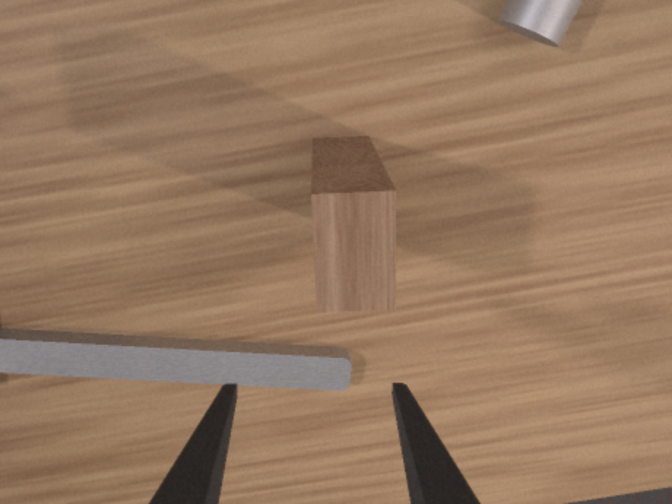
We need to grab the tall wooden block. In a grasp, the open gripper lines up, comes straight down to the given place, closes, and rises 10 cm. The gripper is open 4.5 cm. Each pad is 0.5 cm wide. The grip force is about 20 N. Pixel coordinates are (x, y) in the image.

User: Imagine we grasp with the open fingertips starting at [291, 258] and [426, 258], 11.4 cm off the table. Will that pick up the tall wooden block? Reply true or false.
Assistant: false
